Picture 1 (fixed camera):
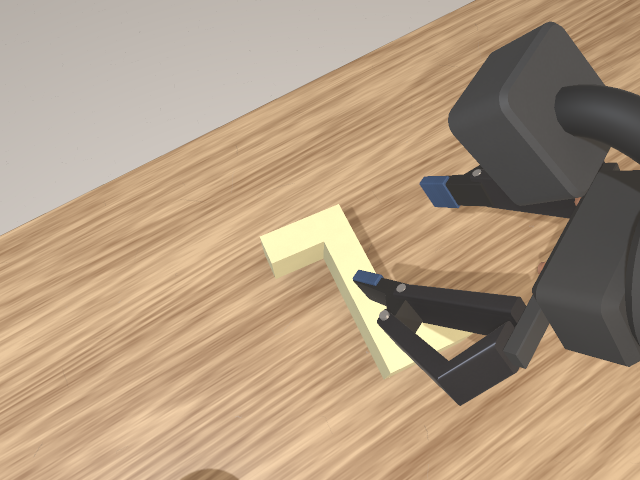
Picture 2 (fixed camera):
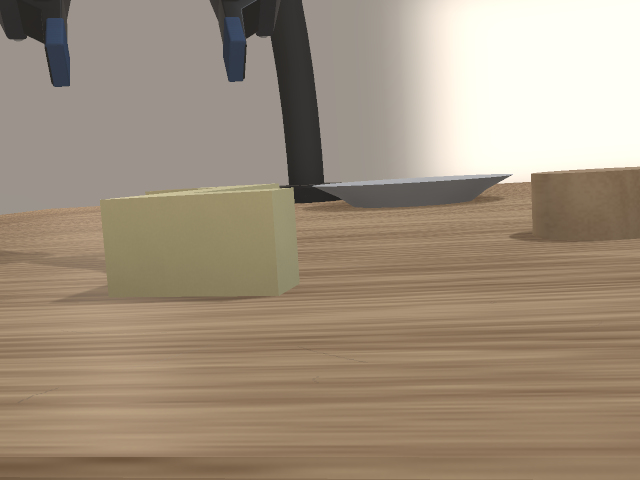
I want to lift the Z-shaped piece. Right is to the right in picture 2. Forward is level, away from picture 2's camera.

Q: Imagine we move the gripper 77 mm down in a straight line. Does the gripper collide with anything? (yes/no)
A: yes
